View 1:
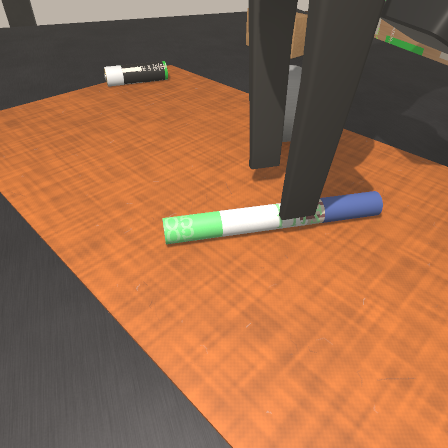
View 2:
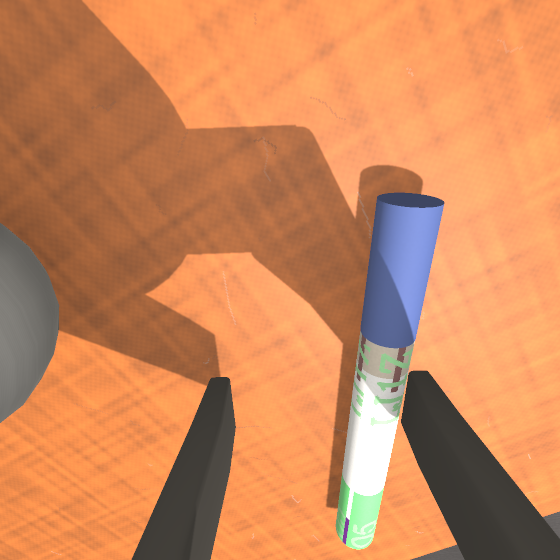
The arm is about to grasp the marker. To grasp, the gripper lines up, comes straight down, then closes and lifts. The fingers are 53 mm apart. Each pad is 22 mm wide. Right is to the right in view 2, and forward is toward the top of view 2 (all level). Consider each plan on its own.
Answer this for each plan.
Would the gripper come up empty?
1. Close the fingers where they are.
Yes
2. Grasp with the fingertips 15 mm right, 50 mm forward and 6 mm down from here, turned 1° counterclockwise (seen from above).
No
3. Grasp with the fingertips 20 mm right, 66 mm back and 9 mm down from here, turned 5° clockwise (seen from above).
No
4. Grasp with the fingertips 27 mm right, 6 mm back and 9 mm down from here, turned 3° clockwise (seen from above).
No
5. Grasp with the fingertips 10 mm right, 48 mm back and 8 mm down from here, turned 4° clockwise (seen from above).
No
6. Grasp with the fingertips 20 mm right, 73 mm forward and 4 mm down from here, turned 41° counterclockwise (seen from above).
Yes
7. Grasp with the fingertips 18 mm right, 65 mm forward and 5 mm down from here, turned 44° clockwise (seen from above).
Yes
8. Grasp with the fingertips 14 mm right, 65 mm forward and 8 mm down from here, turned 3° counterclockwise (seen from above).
No
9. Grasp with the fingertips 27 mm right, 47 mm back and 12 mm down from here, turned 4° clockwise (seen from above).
No
